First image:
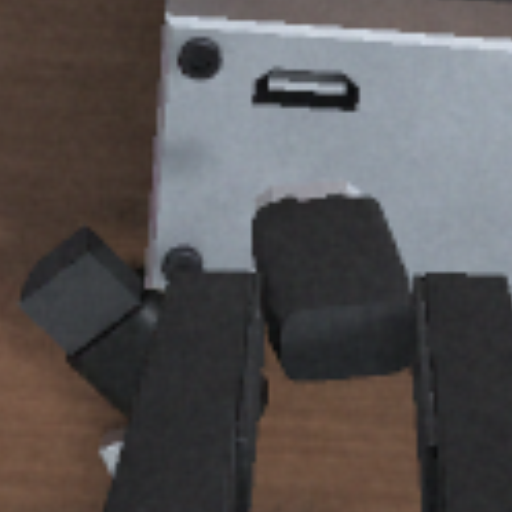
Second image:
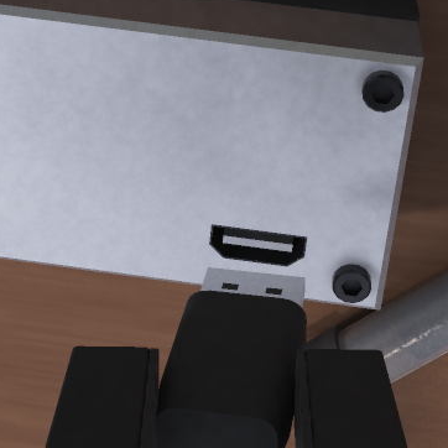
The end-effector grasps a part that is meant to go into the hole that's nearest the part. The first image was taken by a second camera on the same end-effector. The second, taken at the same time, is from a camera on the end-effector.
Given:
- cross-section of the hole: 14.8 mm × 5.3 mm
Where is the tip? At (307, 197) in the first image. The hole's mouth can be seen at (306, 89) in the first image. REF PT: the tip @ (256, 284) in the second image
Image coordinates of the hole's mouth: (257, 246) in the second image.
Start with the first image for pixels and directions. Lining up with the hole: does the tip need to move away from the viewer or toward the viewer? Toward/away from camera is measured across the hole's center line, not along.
toward
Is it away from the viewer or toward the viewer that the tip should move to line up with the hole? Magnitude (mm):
6 mm toward
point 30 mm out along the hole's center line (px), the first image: (317, 198)
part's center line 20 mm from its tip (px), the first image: (331, 280)
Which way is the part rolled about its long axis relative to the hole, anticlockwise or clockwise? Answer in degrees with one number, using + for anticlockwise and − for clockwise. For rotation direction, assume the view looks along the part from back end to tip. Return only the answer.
+6
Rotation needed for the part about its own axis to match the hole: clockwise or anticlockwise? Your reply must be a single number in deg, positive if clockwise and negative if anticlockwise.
+6
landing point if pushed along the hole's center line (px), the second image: (262, 214)
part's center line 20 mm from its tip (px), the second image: (233, 375)
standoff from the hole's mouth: 20 mm
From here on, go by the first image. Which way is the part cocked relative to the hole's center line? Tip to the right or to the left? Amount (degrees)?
6° left
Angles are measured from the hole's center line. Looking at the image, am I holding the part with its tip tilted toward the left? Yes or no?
Yes
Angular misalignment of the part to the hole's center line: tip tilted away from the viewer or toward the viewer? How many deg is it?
1° away
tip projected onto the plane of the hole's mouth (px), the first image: (301, 126)
